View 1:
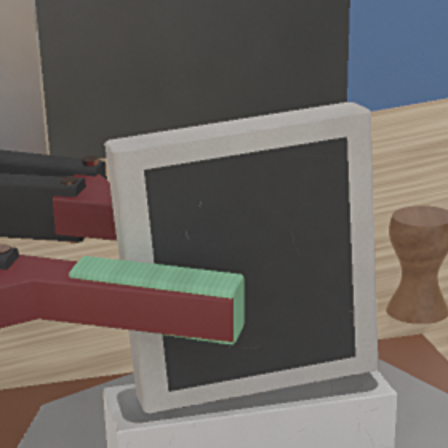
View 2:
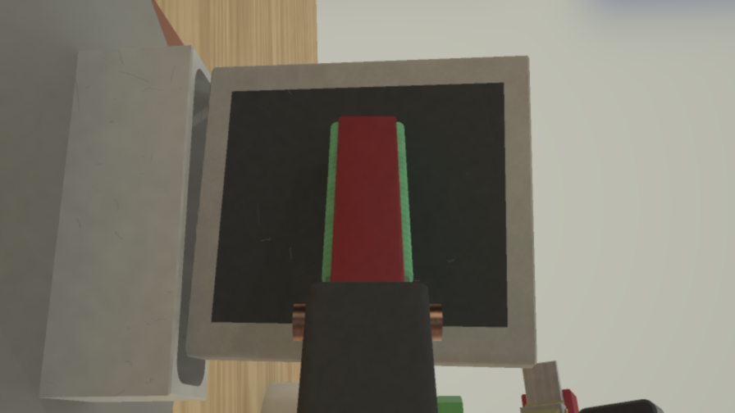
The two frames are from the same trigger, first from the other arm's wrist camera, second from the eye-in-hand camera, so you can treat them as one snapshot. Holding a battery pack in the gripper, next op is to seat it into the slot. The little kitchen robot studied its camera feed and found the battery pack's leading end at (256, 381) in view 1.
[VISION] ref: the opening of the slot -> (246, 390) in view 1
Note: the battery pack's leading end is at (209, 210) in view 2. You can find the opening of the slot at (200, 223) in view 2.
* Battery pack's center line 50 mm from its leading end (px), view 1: (242, 191)
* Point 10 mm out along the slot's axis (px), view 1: (246, 355)
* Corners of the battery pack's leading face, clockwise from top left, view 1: (135, 393), (361, 351), (380, 370), (145, 415)
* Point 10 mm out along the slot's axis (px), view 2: (247, 221)
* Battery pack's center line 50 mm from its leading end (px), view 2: (450, 208)
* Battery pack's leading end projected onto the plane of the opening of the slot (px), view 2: (200, 210)
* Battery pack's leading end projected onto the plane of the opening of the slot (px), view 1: (257, 388)
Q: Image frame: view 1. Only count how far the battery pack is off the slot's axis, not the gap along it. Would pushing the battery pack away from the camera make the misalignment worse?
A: Yes
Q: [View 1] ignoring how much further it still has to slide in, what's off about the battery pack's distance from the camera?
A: it's too far
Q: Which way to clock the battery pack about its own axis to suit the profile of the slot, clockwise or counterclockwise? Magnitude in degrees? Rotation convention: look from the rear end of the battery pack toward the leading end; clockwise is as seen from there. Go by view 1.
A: Clockwise, 1 deg
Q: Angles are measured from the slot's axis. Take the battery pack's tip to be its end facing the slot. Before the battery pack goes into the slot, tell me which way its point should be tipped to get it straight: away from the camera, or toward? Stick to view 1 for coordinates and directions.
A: Away
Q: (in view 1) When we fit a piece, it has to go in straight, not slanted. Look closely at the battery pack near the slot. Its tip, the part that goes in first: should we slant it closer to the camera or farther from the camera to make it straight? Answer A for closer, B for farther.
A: B
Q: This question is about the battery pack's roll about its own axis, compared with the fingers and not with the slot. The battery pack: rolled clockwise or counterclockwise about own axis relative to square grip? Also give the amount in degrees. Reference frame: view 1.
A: Counterclockwise, 32 deg
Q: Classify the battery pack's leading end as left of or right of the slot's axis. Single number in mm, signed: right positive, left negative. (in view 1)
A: 2.6
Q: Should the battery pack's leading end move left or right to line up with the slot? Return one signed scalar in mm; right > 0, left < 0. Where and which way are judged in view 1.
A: -2.6
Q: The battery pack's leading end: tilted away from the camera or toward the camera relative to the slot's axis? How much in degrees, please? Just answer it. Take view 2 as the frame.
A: Away, 4 deg
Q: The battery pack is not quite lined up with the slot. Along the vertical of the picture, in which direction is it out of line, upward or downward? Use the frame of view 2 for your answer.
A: Upward
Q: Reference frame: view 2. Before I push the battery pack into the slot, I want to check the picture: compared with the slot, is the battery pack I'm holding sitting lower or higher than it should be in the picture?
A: higher
